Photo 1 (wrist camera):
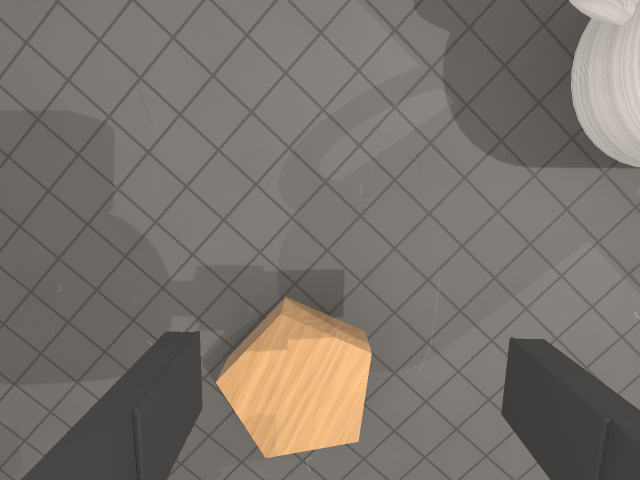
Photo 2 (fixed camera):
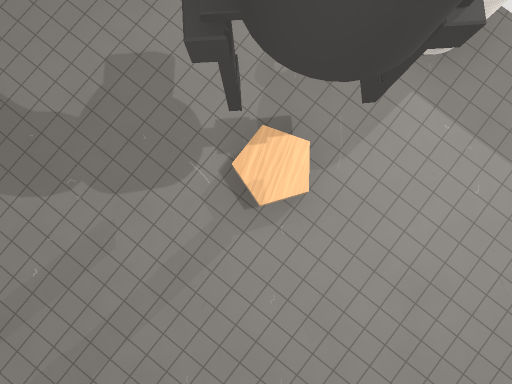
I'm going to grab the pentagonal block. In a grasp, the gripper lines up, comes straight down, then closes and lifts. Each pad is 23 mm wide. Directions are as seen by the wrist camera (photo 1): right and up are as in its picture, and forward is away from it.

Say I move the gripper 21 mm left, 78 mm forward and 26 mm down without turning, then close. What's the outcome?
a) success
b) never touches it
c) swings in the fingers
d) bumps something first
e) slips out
a

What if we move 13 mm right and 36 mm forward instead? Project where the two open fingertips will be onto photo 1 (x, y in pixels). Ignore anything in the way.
(267, 336) and (492, 341)
